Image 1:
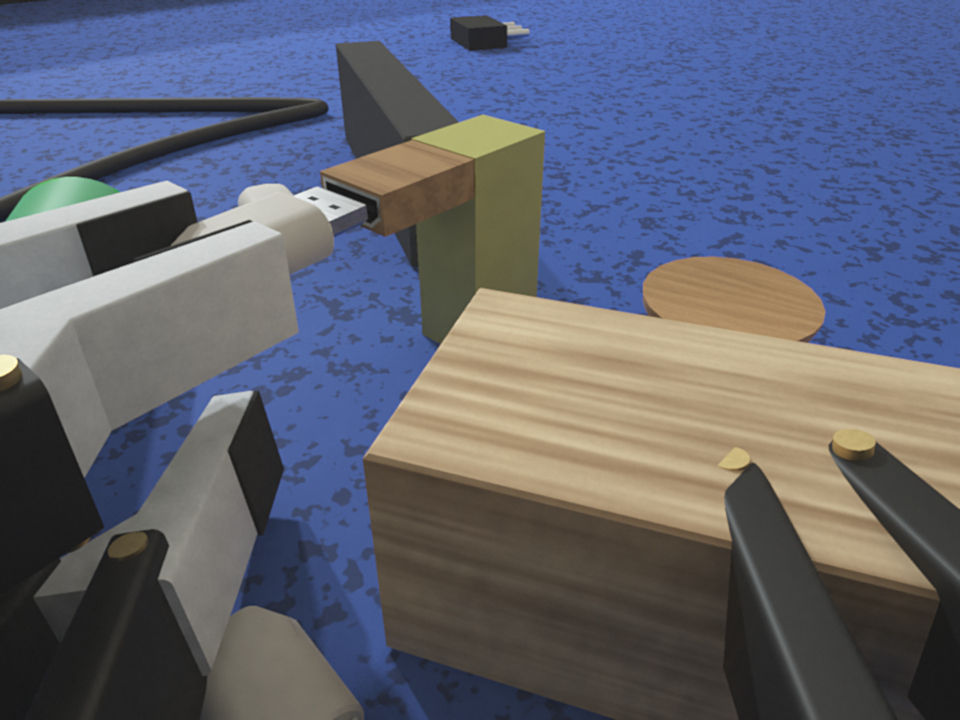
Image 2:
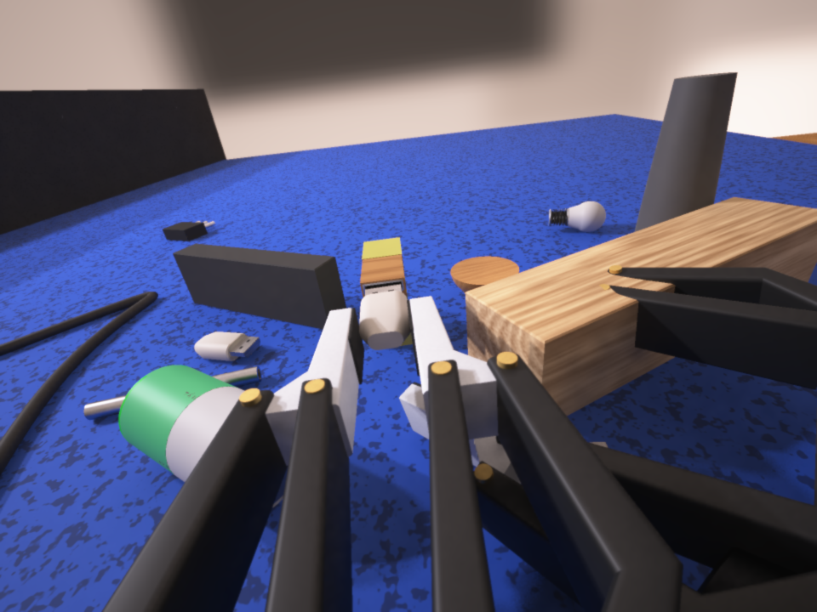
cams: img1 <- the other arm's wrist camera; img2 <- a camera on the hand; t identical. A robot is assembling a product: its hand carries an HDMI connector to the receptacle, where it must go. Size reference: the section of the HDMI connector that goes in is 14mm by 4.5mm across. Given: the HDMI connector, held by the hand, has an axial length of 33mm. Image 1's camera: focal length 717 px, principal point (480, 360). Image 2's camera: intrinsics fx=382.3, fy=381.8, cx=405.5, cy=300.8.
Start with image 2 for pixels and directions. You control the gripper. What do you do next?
It's lined up and straight, so push it straight in.
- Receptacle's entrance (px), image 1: (351, 203)
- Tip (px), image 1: (343, 206)
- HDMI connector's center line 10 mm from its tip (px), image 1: (300, 225)
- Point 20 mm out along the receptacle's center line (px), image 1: (261, 238)
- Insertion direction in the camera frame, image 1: [0.67, -0.43, 0.61]
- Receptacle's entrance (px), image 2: (383, 289)
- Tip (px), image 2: (383, 291)
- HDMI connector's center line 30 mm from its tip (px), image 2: (385, 335)
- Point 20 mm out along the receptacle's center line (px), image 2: (384, 314)
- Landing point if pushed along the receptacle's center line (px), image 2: (383, 289)
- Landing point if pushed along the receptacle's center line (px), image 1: (351, 203)
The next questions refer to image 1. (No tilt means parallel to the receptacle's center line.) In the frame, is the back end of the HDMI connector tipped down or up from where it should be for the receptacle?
down
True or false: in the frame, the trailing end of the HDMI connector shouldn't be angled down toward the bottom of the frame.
True
